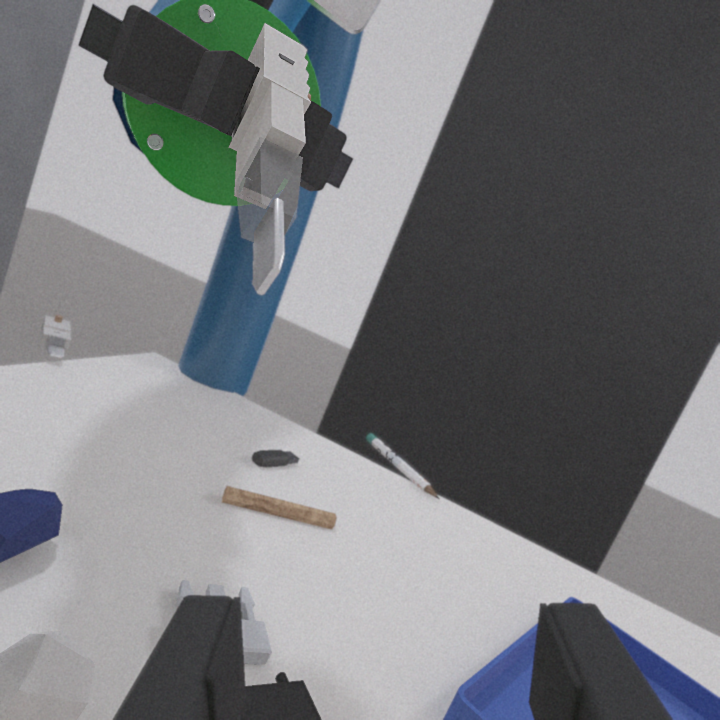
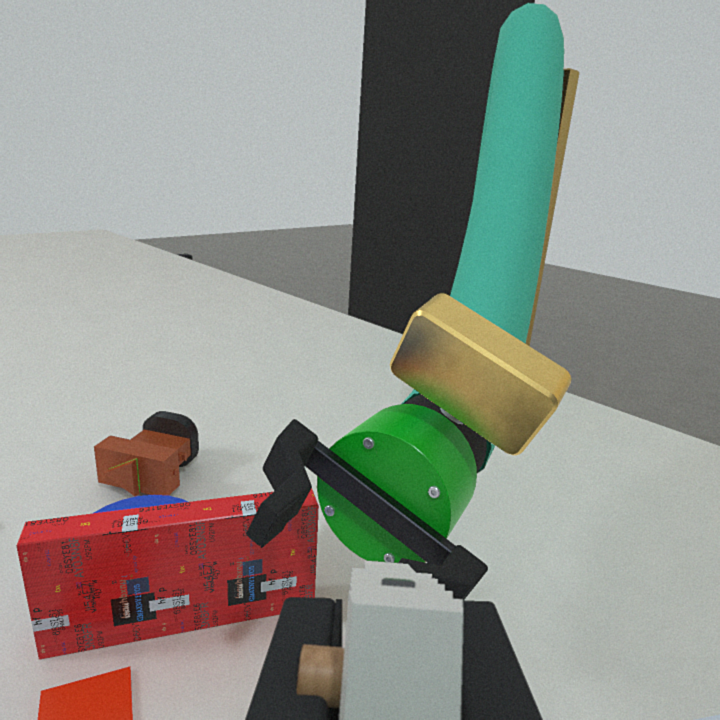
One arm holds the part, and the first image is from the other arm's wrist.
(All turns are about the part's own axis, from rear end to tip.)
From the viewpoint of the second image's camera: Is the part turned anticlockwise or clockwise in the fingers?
Clockwise

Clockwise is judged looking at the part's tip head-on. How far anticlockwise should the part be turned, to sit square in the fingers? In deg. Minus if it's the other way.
-3
